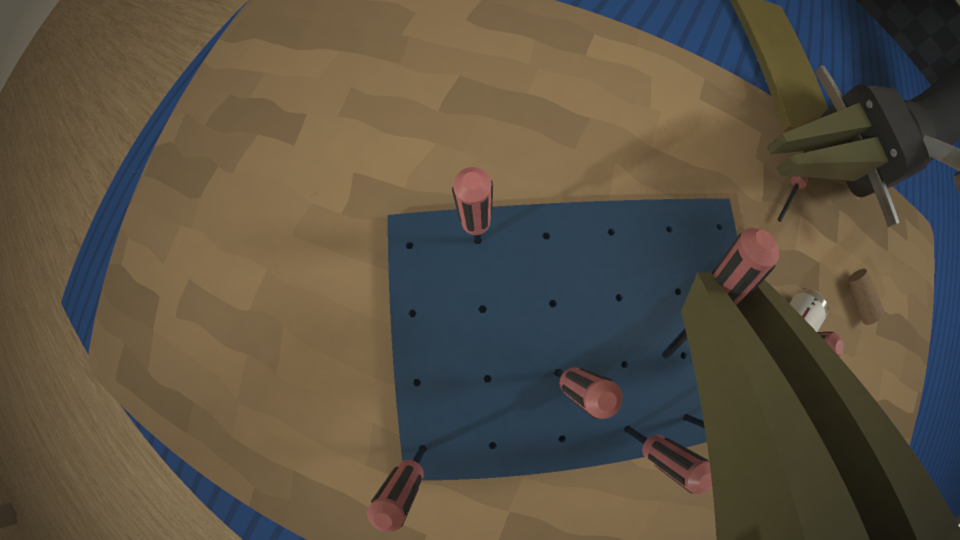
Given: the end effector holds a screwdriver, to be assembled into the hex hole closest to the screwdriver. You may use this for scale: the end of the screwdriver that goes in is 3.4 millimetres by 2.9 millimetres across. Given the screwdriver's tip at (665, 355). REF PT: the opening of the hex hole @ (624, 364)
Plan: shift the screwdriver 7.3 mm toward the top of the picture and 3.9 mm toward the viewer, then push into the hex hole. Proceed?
No. That move goes the wrong way. Swing the screwdriver's back end 21° toward the bottom of the picture and 10° away from the viewer, pivoting on its leading end. Roll it 4° anticlockwise, as seen from its back end. Shift the screwdriver 7.3 mm toward the bottom of the picture and 3.9 mm toward the viewer. Then push it straight in.
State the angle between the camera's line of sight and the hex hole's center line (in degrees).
21
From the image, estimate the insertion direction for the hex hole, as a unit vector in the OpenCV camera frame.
[0.00, 0.16, 0.99]
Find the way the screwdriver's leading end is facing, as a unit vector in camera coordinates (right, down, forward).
[0.08, 0.53, 0.85]
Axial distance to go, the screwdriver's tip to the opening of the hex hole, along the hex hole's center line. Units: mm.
34.5 mm
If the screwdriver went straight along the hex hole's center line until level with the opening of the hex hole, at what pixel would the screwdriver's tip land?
(634, 351)
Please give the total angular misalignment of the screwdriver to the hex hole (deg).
23
